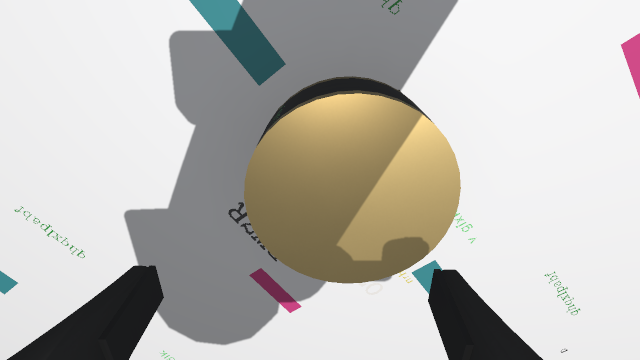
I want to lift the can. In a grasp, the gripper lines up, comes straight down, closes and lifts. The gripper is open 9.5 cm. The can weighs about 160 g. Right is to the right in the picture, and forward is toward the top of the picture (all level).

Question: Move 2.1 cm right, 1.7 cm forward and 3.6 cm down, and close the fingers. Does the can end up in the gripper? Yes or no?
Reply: Yes

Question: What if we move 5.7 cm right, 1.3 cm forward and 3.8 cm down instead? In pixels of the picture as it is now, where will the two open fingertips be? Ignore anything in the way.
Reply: (322, 198) and (542, 200)

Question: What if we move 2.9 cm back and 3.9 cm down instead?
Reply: (206, 269) and (400, 272)
